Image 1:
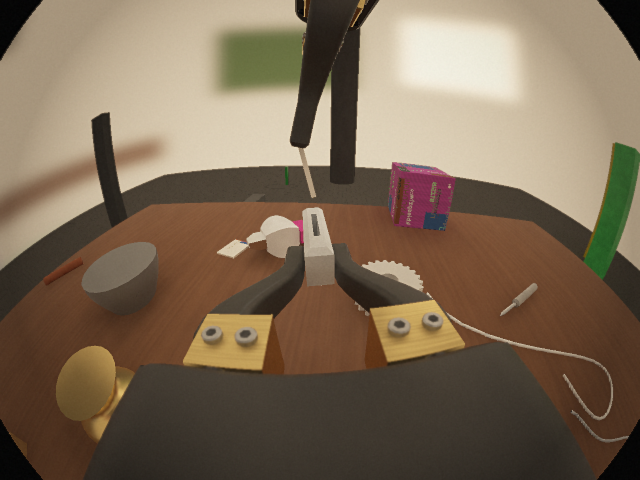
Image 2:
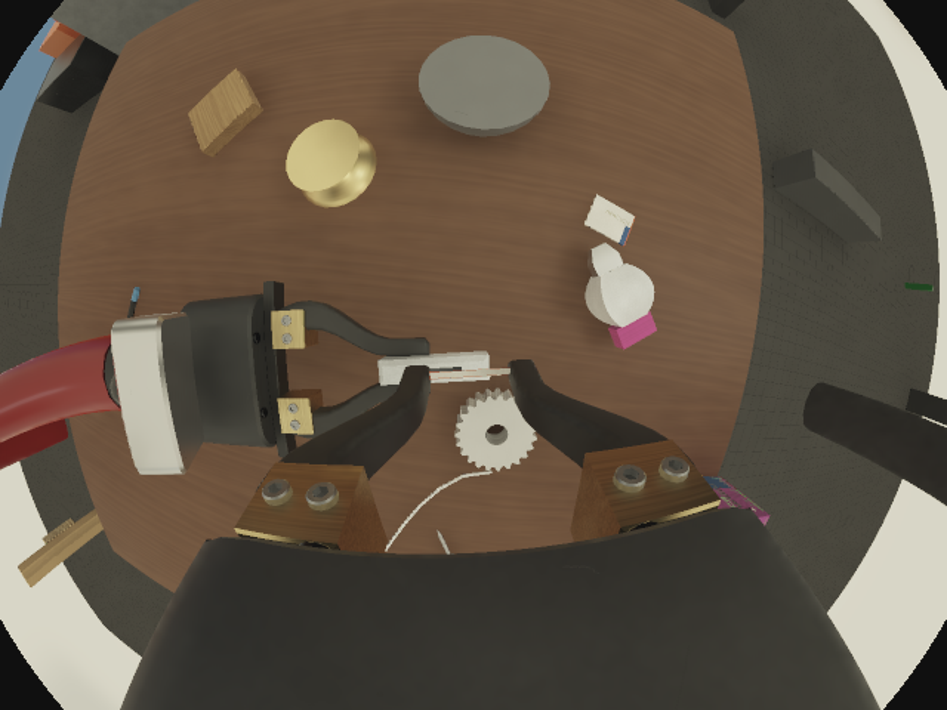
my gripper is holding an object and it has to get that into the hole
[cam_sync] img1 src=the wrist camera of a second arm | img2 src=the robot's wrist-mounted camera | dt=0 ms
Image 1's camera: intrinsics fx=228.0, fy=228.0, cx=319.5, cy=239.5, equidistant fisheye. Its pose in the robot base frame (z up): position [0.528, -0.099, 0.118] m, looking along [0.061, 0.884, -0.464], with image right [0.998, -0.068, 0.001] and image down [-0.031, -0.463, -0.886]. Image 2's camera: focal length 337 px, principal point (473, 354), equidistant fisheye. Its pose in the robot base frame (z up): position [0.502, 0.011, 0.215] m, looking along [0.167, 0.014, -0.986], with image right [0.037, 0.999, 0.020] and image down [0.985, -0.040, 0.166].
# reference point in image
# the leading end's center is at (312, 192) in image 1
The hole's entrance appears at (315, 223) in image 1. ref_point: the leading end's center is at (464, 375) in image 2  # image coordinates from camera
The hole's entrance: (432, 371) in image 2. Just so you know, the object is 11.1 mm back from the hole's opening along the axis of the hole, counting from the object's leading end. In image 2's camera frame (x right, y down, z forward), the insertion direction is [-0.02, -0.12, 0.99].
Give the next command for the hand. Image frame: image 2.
Swing the object's back end 3.3 deg left and 11.3 deg down in the image, pivoting on its leading end. Shift the object 13.6 mm left and 0.5 mm down in the image. Then push it straight in.
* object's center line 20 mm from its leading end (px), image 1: (302, 152)
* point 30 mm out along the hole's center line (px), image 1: (311, 156)
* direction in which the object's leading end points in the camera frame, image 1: [0.24, 0.88, 0.40]
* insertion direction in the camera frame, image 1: [0.04, 0.89, 0.46]
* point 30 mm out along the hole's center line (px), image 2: (423, 386)
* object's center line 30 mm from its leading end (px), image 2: (470, 373)
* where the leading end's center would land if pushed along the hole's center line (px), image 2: (464, 370)
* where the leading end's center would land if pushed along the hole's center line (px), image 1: (313, 213)
